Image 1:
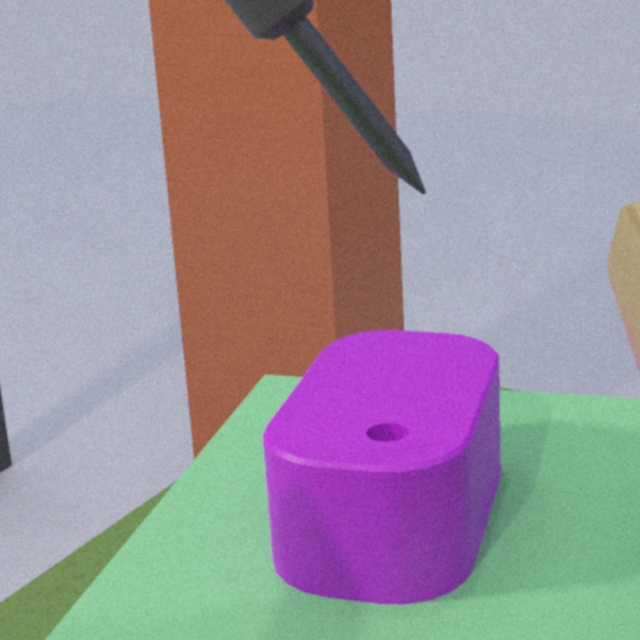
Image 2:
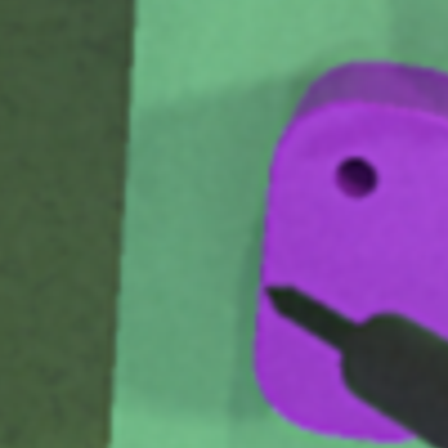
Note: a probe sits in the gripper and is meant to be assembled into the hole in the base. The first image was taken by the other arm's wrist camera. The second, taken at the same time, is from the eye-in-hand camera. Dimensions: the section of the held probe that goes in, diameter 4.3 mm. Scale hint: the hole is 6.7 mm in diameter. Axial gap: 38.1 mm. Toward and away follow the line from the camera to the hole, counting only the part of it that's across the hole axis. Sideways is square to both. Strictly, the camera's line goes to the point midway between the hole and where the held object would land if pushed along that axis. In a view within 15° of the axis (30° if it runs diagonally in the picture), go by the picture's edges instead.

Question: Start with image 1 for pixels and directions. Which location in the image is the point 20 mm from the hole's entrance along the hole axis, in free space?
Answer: (381, 312)

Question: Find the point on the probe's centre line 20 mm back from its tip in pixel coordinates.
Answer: (342, 87)

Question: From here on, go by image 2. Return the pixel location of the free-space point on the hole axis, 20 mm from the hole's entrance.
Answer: (337, 225)

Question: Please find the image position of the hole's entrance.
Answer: (356, 177)

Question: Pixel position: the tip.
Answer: (265, 288)

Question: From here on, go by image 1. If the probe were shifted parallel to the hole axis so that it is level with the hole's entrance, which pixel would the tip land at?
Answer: (432, 427)

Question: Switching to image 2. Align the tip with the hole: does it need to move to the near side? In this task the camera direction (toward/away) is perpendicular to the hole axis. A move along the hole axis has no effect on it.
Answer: yes

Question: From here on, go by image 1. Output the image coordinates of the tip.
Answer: (424, 193)

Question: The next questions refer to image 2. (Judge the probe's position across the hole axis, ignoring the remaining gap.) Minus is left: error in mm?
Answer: -6 mm

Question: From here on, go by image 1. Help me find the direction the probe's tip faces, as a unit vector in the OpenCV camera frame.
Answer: [0.61, 0.75, 0.24]

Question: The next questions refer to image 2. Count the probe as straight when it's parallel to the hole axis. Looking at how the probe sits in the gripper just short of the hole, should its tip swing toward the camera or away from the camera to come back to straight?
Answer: Its tip should swing 20° toward the camera.

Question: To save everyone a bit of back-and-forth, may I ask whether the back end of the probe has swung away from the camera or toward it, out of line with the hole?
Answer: Toward

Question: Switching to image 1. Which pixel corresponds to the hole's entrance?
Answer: (387, 432)

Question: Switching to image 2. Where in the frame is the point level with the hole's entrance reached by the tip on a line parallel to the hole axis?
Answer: (310, 189)

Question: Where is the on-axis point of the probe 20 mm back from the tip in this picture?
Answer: (332, 327)

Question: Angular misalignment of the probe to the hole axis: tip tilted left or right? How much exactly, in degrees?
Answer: left, 28°
